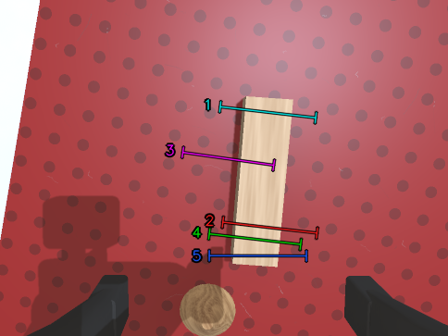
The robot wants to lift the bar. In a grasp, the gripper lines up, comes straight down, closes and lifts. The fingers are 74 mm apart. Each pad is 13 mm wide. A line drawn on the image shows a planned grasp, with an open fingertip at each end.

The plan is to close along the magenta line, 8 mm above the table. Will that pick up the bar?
No
